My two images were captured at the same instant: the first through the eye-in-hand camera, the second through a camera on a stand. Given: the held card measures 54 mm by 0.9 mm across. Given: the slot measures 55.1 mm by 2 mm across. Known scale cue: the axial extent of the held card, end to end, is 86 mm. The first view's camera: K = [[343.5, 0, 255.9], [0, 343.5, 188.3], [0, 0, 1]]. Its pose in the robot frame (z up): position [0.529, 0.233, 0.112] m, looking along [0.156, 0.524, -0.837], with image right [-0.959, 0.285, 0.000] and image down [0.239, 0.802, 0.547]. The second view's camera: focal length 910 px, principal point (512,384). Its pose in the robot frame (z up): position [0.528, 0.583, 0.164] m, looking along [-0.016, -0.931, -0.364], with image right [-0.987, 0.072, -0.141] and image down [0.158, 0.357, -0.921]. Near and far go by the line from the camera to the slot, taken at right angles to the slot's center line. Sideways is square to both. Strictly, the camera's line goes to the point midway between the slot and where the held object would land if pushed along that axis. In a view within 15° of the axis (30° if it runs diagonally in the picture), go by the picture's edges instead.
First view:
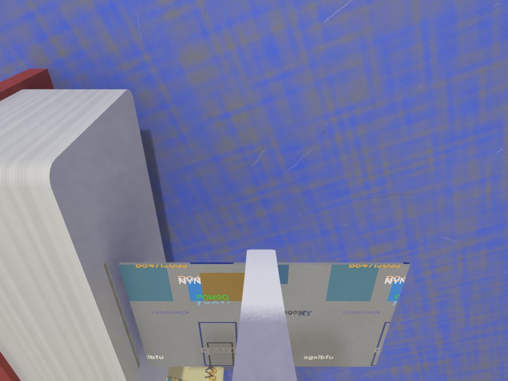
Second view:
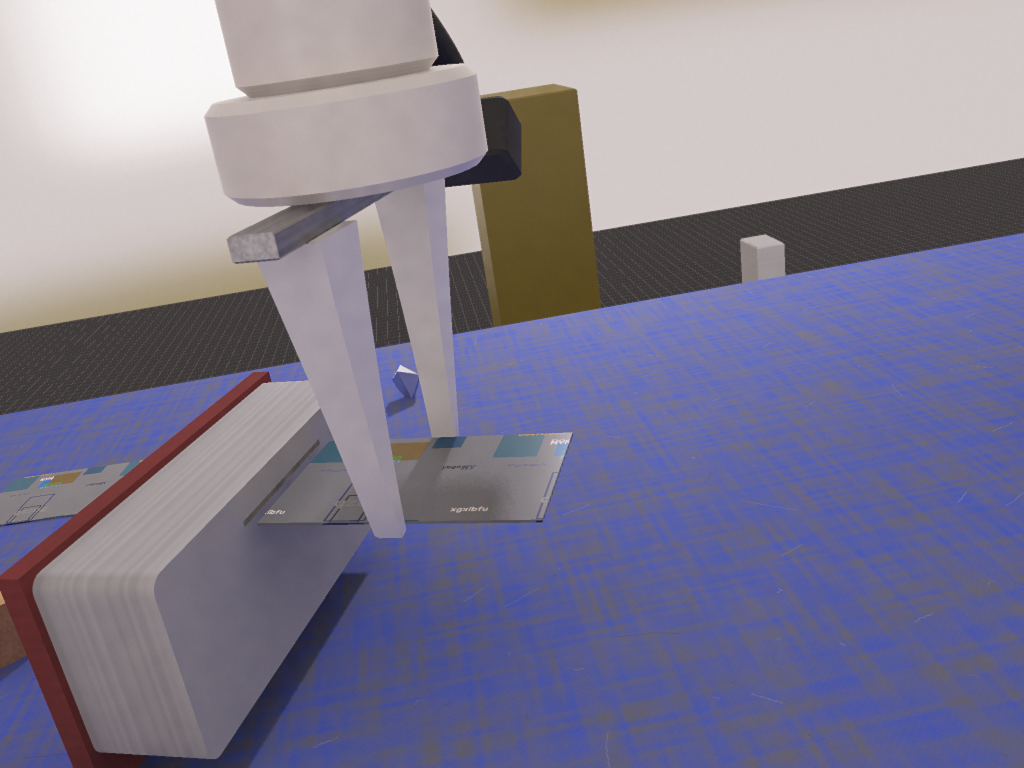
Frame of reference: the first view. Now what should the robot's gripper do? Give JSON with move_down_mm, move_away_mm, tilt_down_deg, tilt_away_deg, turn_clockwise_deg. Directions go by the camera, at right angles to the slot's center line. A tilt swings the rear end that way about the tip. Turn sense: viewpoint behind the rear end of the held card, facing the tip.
{"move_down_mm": 0.2, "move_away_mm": -0.1, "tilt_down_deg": 0, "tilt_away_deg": 0, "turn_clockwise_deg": 0}
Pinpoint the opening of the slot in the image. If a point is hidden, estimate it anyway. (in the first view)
(124,321)
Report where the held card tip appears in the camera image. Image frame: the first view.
(135,320)
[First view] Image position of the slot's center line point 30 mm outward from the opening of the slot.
(213,321)
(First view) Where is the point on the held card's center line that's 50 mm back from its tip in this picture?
(283,320)
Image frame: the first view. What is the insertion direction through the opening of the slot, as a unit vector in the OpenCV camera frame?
[-1.00, 0.00, 0.00]
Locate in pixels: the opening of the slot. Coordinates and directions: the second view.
(284,479)
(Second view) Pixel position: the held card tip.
(295,480)
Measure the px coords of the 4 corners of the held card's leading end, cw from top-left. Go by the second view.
(327,443), (327,445), (259,523), (258,520)
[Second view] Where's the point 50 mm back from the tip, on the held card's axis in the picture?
(444,476)
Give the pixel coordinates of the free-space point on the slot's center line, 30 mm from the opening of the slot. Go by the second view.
(371,477)
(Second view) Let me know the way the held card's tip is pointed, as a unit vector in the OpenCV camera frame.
[-0.97, 0.05, 0.25]
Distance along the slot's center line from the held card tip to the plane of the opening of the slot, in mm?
3.8 mm
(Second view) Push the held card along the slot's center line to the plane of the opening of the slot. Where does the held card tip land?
(285,480)
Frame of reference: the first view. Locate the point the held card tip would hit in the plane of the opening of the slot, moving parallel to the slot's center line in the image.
(124,320)
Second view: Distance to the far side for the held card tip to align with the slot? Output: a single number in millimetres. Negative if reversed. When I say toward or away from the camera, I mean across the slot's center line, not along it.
-0.1
